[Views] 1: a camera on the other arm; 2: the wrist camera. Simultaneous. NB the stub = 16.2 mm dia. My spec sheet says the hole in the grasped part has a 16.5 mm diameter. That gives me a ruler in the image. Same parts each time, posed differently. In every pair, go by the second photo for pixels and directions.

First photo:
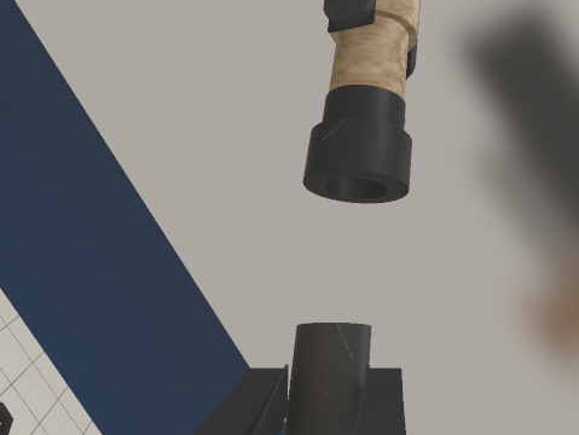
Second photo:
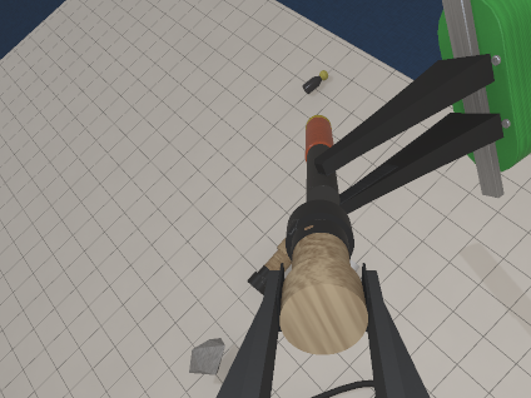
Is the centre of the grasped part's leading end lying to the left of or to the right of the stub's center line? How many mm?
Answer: Left, 2.3 mm
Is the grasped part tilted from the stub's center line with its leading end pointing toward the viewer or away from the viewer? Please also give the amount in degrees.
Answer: Away, 2°
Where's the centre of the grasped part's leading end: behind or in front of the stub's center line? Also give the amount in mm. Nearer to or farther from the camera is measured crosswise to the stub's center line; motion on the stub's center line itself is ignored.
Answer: In front, 1.7 mm
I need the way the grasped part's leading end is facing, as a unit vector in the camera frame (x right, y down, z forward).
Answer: [-0.04, -0.52, 0.85]

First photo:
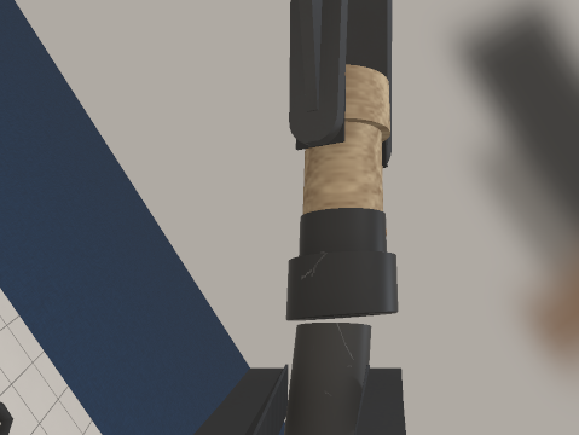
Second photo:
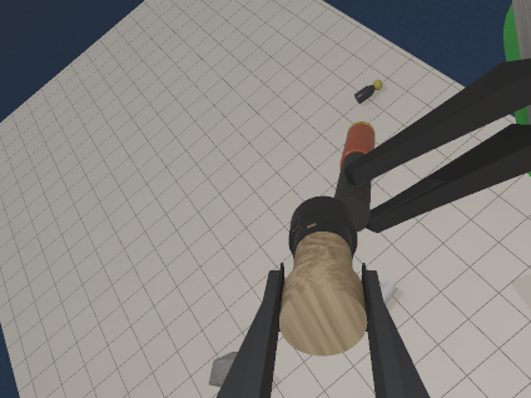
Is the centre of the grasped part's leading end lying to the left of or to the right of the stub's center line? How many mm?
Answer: Left, 10.0 mm
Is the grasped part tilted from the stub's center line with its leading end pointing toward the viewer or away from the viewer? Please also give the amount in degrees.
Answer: Toward, 1°
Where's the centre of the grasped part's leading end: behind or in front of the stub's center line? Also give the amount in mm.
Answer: Behind, 5.4 mm
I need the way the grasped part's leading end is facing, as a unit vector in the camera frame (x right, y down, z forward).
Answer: [-0.01, -0.56, 0.83]

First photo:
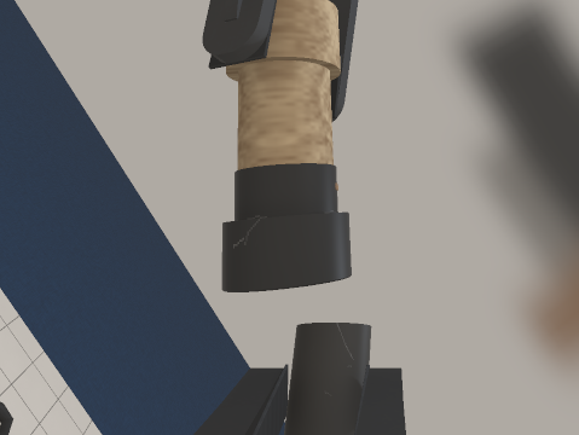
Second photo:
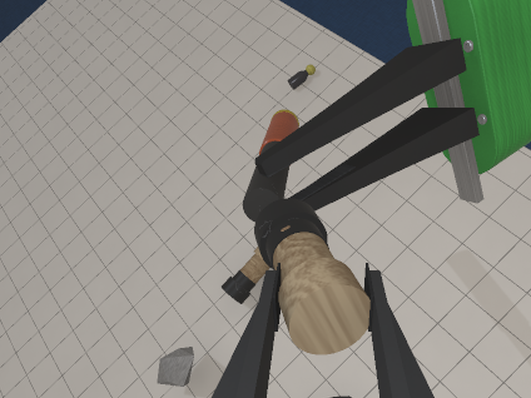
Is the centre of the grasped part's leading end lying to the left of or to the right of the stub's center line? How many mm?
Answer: Right, 11.6 mm
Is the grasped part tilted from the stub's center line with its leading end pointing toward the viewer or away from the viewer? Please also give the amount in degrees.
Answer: Away, 5°
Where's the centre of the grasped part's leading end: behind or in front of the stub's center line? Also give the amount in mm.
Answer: Behind, 3.2 mm
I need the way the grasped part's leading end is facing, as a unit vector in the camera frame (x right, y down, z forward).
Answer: [-0.29, -0.53, 0.80]

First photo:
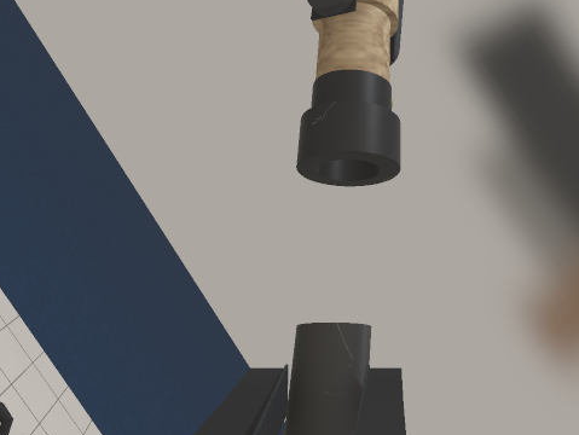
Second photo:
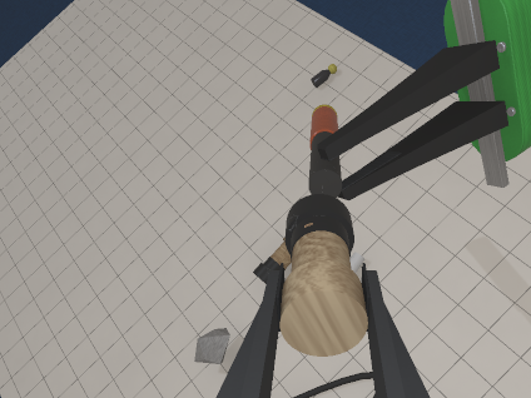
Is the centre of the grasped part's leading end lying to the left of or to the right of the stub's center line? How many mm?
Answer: Left, 2.8 mm
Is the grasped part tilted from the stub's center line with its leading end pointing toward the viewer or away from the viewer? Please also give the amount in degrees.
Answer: Toward, 2°
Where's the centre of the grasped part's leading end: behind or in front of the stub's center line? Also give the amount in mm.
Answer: Behind, 1.2 mm
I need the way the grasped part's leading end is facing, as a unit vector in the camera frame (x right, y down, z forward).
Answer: [-0.04, -0.58, 0.81]

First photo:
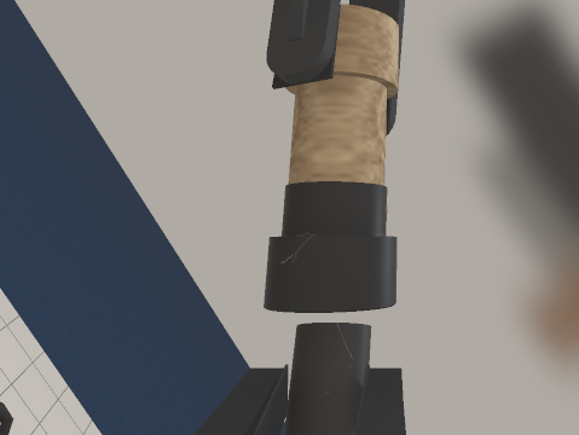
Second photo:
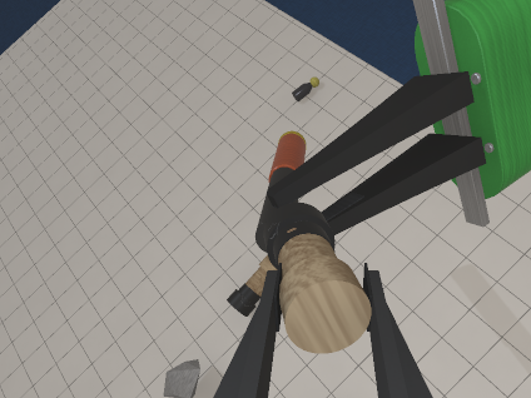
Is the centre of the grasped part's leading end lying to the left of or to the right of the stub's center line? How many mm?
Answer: Right, 8.6 mm
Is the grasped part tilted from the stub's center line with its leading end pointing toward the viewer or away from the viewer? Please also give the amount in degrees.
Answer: Away, 6°
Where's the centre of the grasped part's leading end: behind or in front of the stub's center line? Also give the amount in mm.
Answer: In front, 5.8 mm
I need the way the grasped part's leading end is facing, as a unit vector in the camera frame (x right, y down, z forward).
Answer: [-0.22, -0.49, 0.85]
